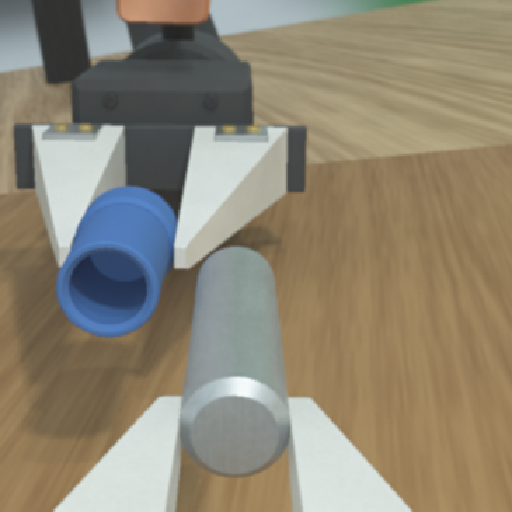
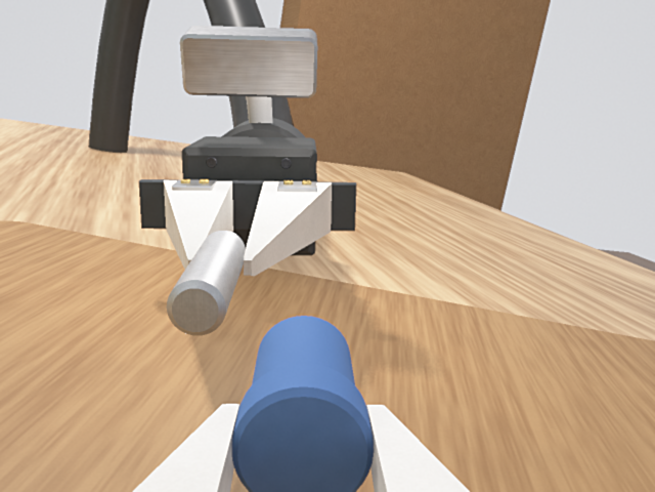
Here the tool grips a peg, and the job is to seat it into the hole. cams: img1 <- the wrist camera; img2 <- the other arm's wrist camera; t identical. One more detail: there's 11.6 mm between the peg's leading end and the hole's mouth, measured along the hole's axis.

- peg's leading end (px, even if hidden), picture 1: [236, 280]
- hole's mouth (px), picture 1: [107, 290]
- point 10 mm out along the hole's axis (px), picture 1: [99, 310]
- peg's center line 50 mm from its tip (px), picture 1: [234, 417]
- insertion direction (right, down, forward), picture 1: [0.00, -0.26, 0.97]
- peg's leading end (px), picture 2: [195, 310]
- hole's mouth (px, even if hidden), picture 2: [303, 358]
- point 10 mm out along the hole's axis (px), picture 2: [304, 341]
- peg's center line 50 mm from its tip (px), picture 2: [222, 254]
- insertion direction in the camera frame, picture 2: [0.02, 0.25, -0.97]
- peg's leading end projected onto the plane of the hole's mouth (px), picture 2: [186, 328]
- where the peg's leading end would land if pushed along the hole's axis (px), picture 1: [236, 259]

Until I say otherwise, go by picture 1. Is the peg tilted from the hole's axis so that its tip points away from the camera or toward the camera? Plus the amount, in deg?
0 deg

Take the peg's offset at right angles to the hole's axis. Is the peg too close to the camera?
Yes.

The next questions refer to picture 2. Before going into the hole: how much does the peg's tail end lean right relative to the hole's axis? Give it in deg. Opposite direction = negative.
0
